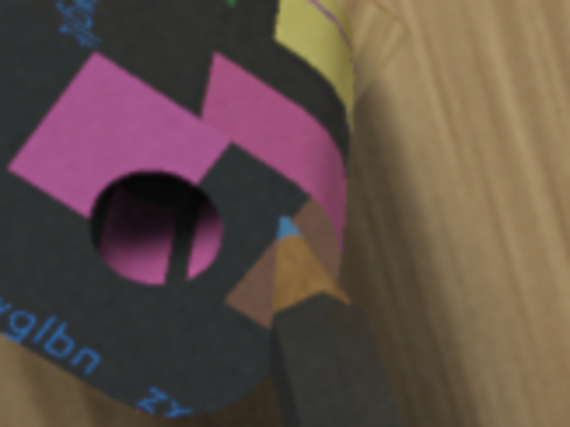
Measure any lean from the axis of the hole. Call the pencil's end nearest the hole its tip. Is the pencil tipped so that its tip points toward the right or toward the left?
Its tip points toward the left.

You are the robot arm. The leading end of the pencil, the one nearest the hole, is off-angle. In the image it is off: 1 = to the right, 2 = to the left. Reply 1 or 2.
2

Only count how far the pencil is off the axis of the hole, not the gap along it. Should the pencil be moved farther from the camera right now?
Yes

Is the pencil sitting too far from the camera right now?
No

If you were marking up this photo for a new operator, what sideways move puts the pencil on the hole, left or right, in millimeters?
Left, 11 mm

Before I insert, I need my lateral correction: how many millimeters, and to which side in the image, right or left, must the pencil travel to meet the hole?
11 mm, left

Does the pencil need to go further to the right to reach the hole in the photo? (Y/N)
N
